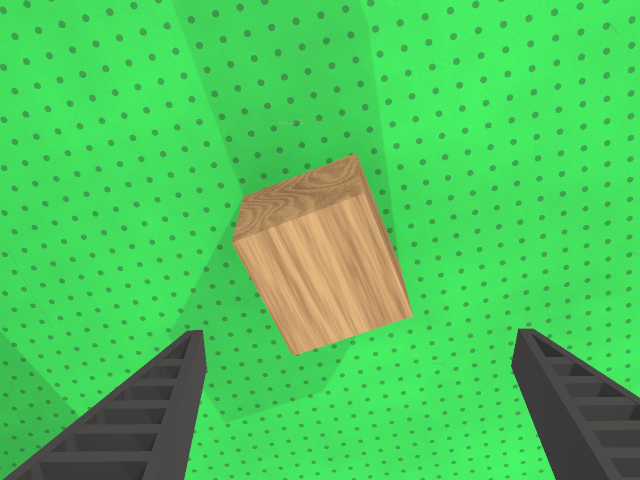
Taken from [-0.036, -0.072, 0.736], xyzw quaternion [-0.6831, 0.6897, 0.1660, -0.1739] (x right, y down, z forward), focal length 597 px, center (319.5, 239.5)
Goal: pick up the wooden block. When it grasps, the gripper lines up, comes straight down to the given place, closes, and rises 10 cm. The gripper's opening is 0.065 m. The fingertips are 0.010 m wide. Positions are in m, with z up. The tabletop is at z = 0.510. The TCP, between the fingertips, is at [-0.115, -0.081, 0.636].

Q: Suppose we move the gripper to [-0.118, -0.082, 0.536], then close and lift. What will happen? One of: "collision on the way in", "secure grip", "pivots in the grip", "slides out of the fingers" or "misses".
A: slides out of the fingers

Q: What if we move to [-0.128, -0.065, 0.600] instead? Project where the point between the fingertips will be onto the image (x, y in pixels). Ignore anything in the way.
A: [291, 304]

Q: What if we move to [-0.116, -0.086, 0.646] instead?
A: [390, 387]
